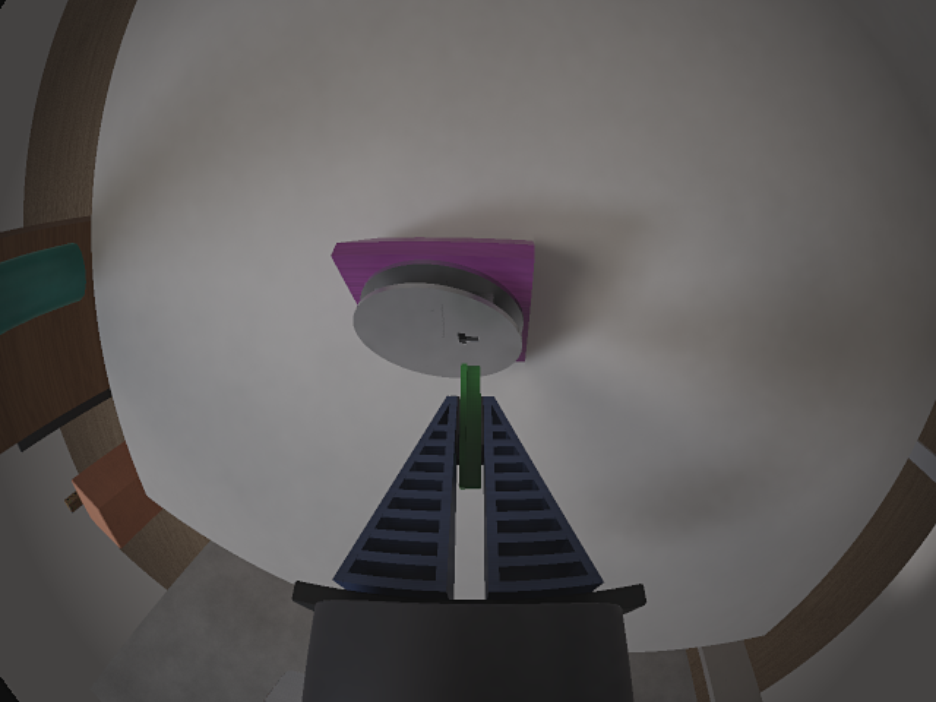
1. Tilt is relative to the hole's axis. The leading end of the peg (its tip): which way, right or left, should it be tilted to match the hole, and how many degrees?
Right, 7°
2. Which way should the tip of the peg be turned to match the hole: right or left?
Right
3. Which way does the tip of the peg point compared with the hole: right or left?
Left
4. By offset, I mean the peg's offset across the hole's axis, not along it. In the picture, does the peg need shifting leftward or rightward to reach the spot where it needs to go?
It needs shifting leftward.
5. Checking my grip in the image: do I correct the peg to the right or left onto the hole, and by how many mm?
Left, 2 mm
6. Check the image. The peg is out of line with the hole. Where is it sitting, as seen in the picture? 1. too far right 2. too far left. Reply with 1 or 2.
1
